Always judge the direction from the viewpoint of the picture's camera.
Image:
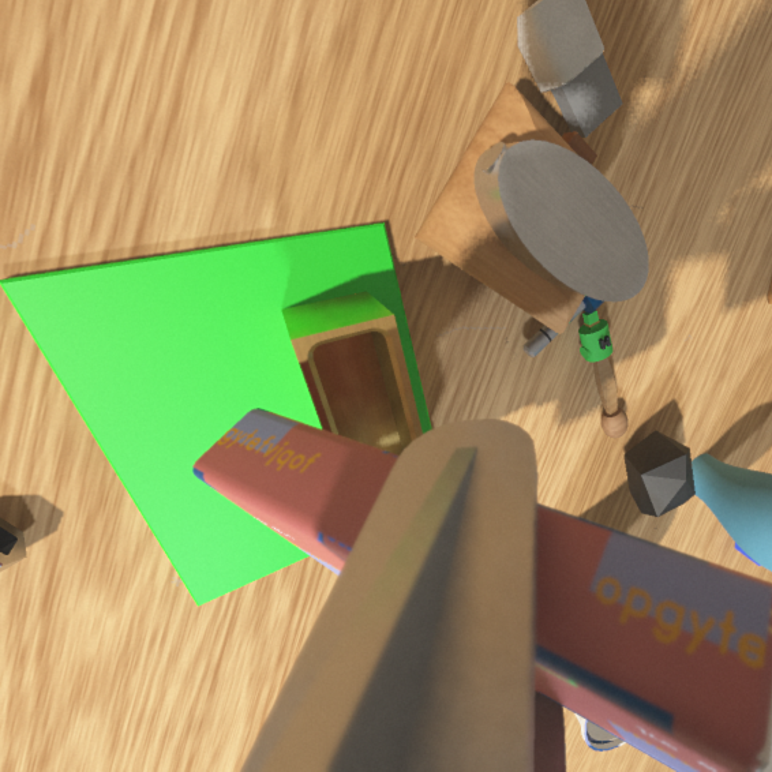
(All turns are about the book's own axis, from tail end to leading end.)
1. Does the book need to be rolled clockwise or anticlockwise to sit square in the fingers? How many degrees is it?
20° clockwise
